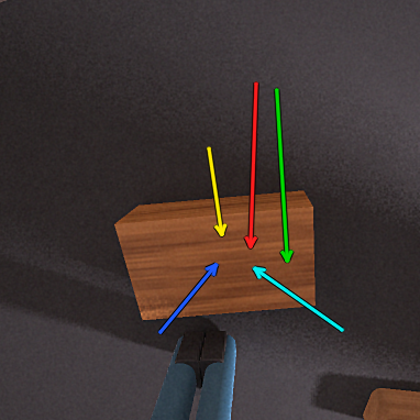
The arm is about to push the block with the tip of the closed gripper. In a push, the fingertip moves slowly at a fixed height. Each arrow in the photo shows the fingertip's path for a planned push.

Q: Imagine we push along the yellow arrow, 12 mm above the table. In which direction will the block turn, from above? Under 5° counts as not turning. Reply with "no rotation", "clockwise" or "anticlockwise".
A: no rotation

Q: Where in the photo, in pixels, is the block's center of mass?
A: [224, 254]

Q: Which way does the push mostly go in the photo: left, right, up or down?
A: down

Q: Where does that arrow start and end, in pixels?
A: From [208, 148] to [221, 234]
